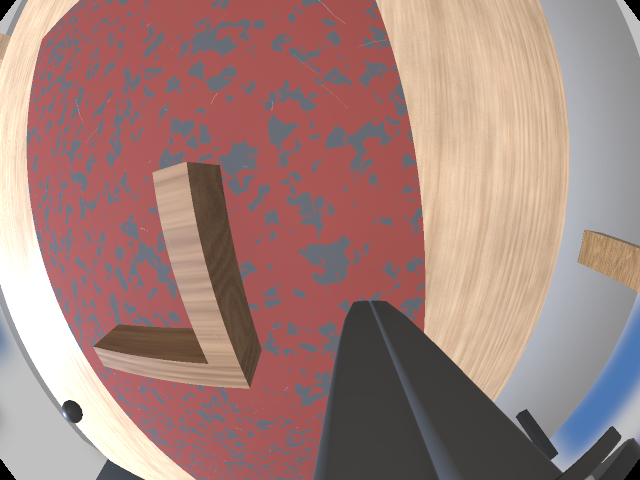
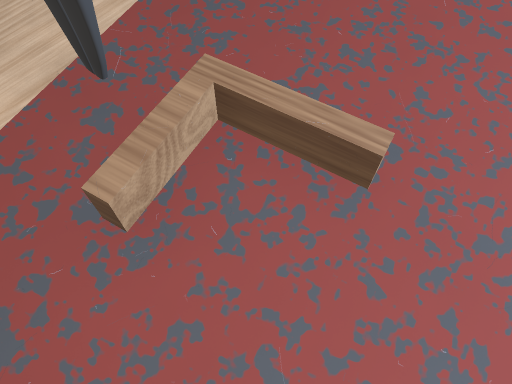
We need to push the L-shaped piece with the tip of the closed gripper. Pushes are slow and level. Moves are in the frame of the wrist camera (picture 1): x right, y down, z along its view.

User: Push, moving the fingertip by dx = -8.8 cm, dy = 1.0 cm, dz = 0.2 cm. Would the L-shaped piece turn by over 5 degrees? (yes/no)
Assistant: no
